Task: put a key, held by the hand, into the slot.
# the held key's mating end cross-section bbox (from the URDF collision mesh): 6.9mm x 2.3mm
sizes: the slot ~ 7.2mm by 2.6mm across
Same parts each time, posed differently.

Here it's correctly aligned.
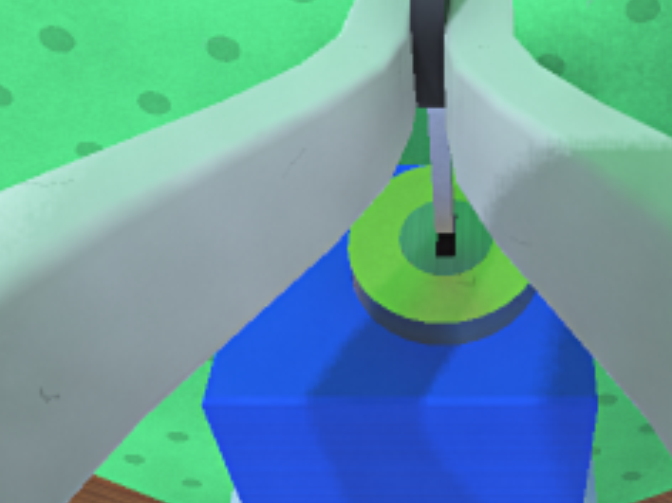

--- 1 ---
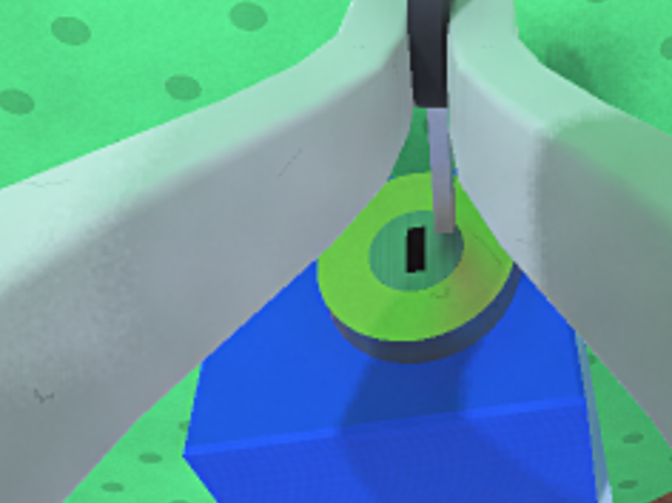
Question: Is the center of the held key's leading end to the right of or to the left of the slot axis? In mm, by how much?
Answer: Right, 4.7 mm
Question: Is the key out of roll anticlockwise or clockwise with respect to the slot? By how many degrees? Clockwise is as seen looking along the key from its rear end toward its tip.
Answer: Clockwise, 7°
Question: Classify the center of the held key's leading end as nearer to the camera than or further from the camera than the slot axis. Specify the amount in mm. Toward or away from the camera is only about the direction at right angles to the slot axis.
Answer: Further, 2.1 mm
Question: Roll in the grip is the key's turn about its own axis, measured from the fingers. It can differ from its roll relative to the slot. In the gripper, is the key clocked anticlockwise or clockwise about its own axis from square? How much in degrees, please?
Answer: Clockwise, 3°

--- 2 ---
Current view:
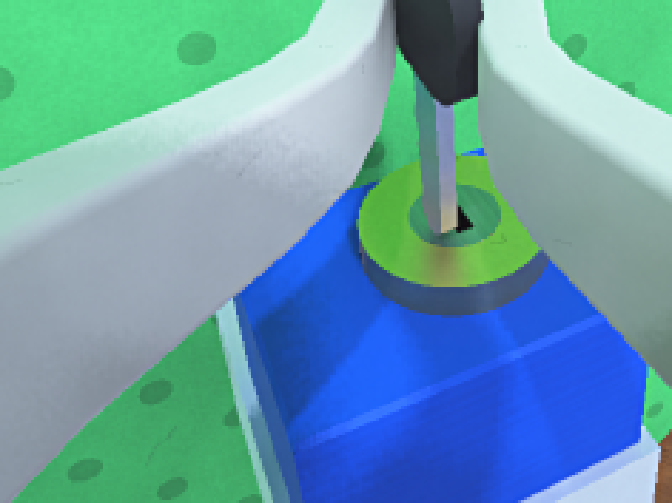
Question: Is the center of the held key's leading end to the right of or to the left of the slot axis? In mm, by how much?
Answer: Left, 2.3 mm
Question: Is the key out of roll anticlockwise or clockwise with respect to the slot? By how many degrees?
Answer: Anticlockwise, 2°
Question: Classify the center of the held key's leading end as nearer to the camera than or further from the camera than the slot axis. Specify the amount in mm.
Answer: Nearer, 2.5 mm
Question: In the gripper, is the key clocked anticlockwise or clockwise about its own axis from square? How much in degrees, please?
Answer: Anticlockwise, 29°
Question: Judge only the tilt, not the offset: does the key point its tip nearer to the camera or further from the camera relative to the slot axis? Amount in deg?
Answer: Further, 9°

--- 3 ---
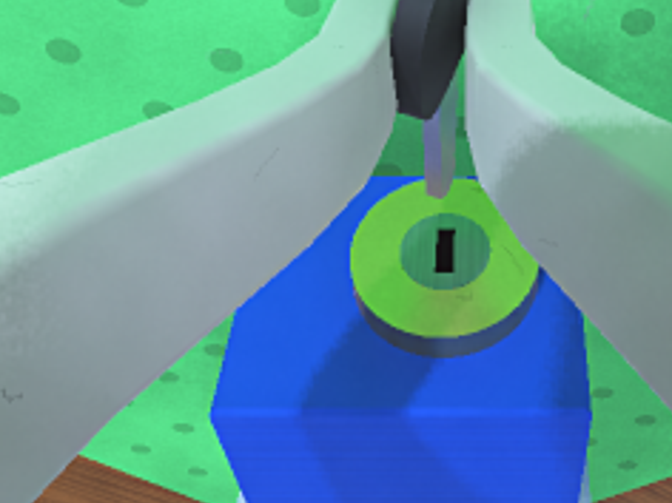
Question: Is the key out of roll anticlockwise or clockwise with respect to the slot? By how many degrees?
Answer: Clockwise, 18°
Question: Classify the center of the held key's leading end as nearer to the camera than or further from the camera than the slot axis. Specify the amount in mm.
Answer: Further, 6.3 mm
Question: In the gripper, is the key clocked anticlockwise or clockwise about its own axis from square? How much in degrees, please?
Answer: Clockwise, 18°
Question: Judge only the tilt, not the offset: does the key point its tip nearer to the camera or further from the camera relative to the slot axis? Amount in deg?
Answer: Further, 11°

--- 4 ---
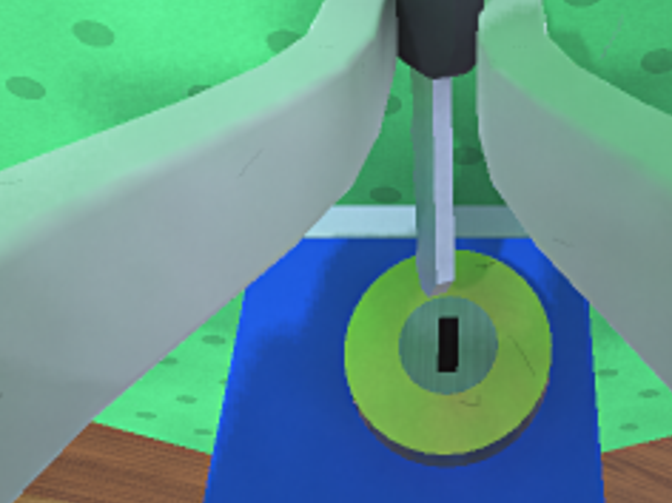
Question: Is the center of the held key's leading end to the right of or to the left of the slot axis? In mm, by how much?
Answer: Left, 1.2 mm
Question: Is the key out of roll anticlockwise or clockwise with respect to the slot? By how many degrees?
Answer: Anticlockwise, 28°
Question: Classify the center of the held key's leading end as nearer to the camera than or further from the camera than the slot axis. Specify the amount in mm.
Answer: Further, 1.8 mm
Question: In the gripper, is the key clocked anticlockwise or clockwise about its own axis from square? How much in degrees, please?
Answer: Anticlockwise, 28°
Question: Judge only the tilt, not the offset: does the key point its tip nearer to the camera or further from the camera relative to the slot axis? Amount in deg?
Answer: Nearer, 34°

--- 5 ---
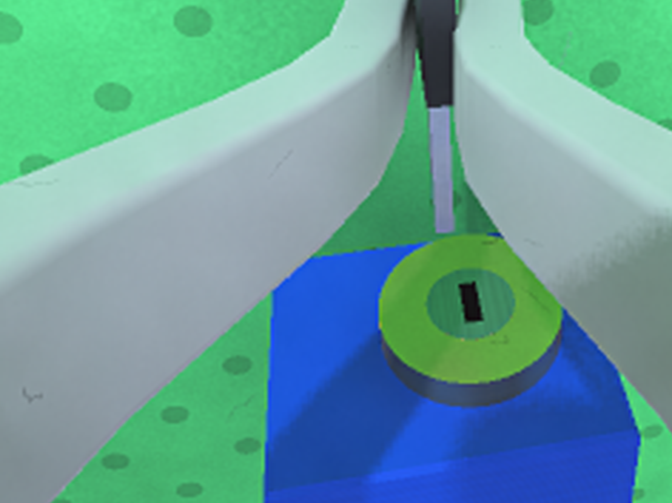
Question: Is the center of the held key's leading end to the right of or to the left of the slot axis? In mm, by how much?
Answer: Left, 3.4 mm
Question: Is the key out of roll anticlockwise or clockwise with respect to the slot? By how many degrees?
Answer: Clockwise, 1°
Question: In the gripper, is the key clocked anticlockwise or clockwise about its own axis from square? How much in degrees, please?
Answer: Anticlockwise, 9°
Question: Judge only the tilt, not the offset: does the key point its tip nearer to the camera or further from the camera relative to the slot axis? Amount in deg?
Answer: Further, 7°

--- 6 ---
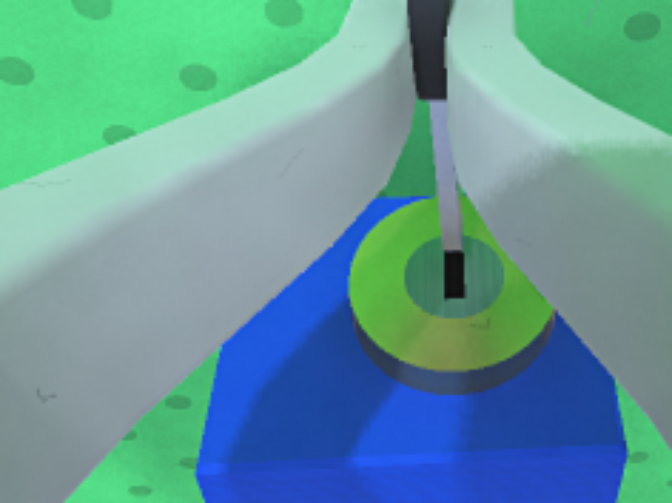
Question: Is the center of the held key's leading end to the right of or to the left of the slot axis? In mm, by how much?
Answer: 0.0 mm
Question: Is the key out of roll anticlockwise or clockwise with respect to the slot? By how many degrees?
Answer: Clockwise, 3°
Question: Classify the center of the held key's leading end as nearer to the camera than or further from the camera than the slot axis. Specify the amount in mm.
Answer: Further, 4.3 mm
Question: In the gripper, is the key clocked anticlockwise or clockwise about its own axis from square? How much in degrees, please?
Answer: 0°
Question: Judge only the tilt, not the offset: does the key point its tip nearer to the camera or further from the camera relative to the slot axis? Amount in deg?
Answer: Nearer, 6°

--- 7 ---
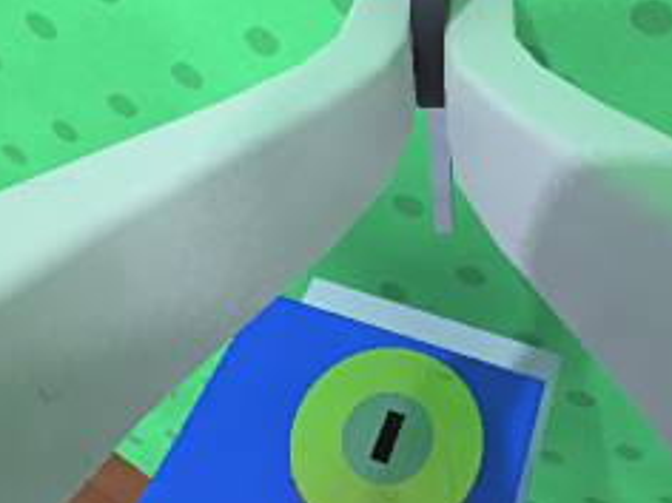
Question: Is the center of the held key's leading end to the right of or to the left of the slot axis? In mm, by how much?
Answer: Right, 5.7 mm
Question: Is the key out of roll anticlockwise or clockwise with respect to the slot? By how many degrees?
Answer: Anticlockwise, 16°
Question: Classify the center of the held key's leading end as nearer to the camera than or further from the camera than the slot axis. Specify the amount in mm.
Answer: Further, 16.8 mm
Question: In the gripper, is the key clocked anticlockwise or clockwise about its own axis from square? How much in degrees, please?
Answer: 0°
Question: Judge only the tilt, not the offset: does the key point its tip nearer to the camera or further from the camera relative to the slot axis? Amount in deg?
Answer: Nearer, 1°
